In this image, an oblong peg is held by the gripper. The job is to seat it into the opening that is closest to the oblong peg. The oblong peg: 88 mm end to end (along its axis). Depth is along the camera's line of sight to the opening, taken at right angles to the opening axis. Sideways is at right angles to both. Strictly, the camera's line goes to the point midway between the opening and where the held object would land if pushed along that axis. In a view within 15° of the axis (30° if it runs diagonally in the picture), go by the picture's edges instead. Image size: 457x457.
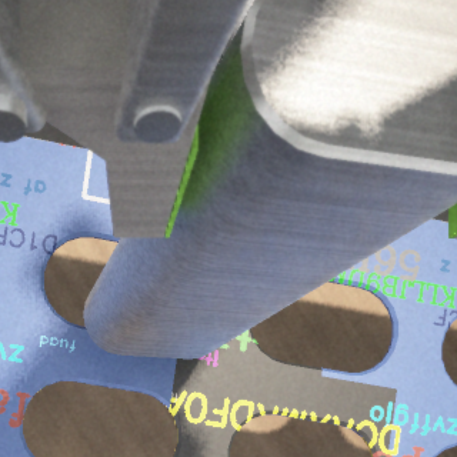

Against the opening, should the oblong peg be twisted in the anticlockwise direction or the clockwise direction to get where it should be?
clockwise
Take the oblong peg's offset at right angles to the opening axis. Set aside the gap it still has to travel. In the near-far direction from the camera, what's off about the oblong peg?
It's too near the camera.
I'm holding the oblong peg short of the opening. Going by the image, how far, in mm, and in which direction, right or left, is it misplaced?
12.2 mm, right
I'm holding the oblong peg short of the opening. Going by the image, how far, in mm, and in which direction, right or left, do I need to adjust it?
12.2 mm, left
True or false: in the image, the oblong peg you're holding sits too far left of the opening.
False
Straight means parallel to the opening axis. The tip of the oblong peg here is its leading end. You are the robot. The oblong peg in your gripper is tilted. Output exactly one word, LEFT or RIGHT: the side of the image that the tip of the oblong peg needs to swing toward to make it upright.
RIGHT
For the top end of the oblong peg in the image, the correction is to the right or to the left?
left
